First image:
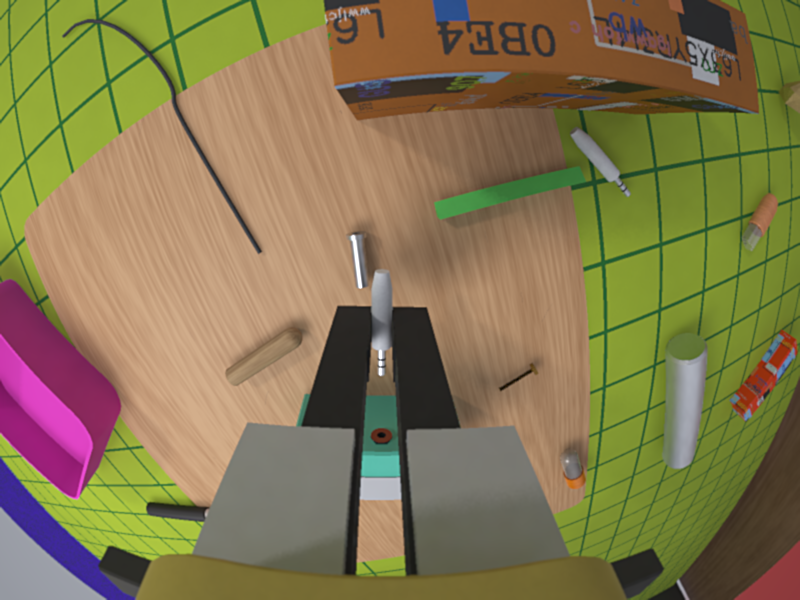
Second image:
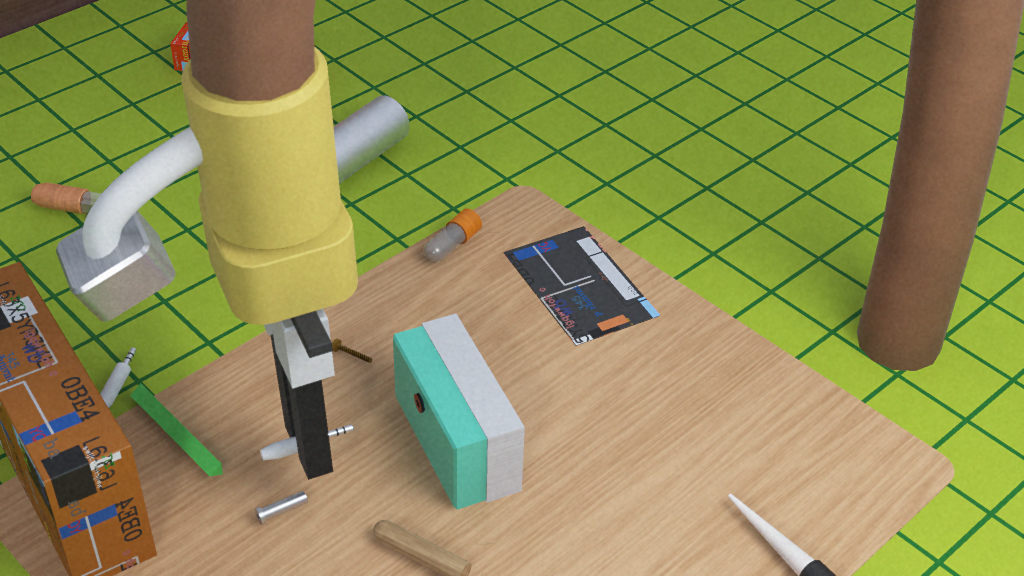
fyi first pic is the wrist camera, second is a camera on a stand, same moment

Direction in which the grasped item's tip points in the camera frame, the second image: [0.91, -0.26, 0.33]
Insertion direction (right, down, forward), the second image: [0.91, -0.26, 0.32]
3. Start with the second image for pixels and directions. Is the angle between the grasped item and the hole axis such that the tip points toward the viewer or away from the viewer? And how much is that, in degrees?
1° away
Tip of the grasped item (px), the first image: [381, 373]
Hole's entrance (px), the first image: [381, 435]
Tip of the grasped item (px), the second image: [353, 427]
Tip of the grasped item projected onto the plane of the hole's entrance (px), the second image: [418, 407]
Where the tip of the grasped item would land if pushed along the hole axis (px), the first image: [381, 431]
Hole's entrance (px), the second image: [417, 403]
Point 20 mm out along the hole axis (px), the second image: [379, 415]
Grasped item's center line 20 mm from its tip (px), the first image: [381, 332]
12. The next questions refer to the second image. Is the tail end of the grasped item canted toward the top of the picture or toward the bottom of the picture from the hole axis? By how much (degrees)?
0°
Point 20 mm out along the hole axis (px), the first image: [381, 402]
